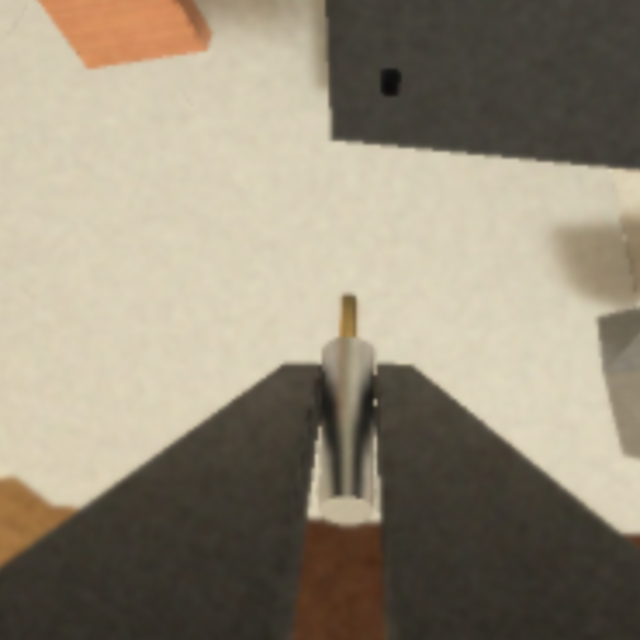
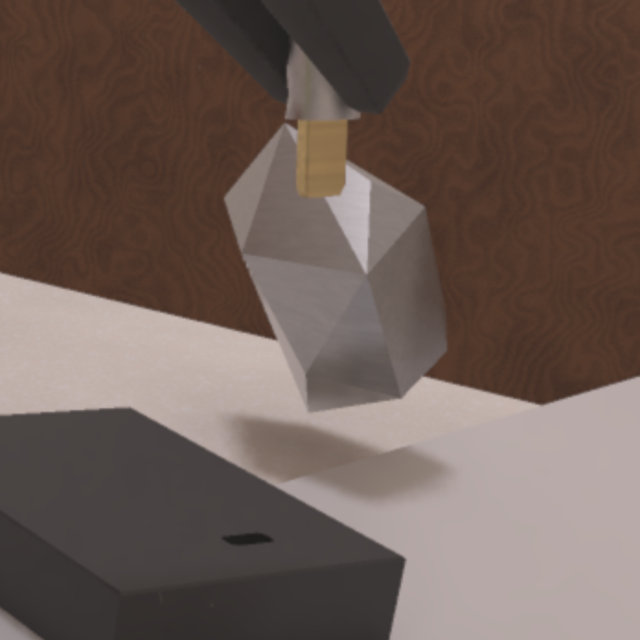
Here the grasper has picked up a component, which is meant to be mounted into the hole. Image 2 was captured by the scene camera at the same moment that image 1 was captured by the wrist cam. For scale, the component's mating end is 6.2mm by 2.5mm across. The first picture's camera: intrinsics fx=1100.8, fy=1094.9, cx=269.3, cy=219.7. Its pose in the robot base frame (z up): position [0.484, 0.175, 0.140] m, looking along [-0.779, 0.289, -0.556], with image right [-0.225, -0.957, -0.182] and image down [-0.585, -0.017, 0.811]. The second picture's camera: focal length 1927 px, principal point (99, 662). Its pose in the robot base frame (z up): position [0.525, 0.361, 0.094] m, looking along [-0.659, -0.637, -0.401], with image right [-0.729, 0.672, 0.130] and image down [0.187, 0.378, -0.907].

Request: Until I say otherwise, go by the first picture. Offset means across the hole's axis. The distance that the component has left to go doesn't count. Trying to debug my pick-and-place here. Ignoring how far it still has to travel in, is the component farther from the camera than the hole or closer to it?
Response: Farther

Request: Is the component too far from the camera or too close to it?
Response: Too far from the camera, by 1.4 mm.

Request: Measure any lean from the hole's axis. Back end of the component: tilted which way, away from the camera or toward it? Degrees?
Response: Toward the camera, 5°

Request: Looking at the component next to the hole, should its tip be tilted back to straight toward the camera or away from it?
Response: Its tip should be tilted back toward the camera.

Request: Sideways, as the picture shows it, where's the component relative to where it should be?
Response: Too far left

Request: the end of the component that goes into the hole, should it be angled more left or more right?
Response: right

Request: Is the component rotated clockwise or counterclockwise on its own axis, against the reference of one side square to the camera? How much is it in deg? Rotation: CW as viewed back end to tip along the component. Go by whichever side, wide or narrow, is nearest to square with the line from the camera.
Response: Can't tell exactly from this view: somewhere between 13 deg clockwise and 20 deg counterclockwise. I'd look again from closer, or from another side.
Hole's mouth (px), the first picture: (390, 82)
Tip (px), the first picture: (348, 303)
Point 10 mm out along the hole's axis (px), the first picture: (383, 126)
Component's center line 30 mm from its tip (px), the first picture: (346, 487)
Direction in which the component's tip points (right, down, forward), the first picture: [0.05, -0.78, 0.63]
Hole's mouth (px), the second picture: (247, 539)
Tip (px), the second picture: (320, 196)
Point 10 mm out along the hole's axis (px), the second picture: (260, 465)
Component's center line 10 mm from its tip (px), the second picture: (323, 108)
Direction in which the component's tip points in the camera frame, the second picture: [0.00, 0.94, 0.34]
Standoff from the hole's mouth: 44.0 mm
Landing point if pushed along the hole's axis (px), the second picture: (259, 540)
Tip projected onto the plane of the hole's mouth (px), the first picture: (385, 87)

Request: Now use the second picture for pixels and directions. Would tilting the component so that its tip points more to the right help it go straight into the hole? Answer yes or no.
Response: no

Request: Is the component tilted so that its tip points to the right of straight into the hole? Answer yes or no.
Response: yes
